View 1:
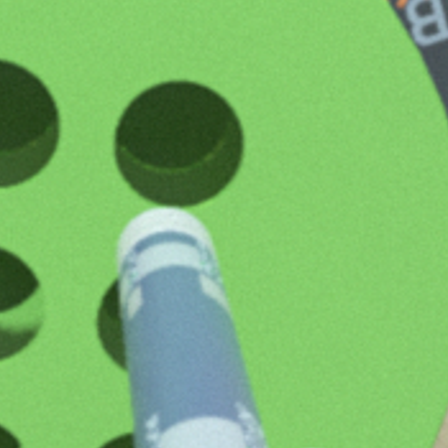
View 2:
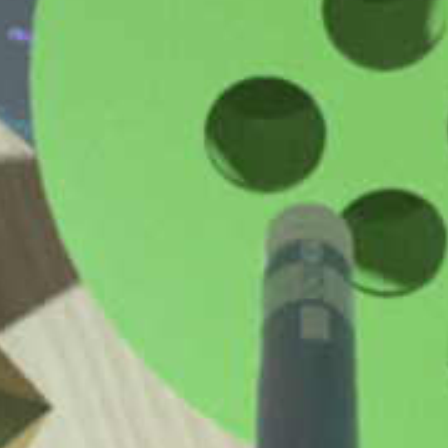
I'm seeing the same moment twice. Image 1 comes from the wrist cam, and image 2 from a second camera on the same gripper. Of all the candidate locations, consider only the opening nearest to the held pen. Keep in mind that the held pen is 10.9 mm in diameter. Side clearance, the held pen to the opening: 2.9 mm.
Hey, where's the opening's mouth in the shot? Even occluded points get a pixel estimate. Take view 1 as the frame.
(179, 146)

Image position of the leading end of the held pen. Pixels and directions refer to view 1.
(164, 254)

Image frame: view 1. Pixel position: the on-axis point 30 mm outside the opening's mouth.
(193, 201)

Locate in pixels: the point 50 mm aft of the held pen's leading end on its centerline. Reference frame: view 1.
(190, 394)

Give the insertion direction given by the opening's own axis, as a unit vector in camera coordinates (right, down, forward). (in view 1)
[-0.09, -0.42, 0.90]

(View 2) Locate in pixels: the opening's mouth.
(265, 135)

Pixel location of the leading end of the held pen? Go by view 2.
(307, 240)

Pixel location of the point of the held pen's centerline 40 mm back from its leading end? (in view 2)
(307, 411)

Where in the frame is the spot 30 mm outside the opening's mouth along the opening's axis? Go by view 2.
(261, 235)

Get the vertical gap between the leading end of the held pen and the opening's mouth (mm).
35.1 mm

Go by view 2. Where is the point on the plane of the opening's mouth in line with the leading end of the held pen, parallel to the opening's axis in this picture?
(307, 123)

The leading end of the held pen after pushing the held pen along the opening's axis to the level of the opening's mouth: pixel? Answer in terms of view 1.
(152, 184)

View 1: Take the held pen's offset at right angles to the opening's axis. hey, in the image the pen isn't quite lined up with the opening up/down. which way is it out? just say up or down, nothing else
down

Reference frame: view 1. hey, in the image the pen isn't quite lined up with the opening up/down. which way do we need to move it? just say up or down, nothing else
up

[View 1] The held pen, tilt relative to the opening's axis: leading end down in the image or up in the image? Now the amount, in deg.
0°

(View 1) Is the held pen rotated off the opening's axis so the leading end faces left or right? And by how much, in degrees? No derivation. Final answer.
0°

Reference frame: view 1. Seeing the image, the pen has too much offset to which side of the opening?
The left

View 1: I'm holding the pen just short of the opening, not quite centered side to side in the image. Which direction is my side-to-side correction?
Rightward.
